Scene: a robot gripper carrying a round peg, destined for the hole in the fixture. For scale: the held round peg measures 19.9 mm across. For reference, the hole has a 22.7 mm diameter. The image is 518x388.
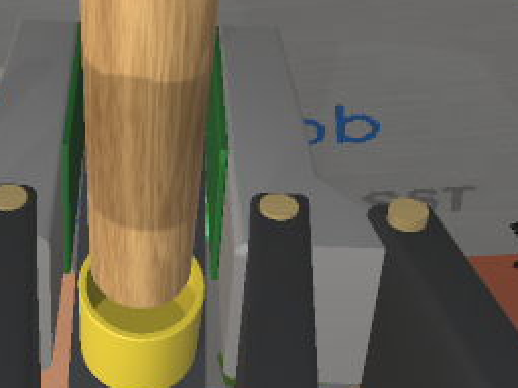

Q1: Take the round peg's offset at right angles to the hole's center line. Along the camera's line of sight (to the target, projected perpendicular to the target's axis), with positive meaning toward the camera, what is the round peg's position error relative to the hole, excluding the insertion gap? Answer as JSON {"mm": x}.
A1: {"mm": 1}

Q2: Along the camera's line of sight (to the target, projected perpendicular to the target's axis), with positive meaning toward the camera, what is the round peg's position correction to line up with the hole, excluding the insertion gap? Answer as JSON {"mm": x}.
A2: {"mm": -1}
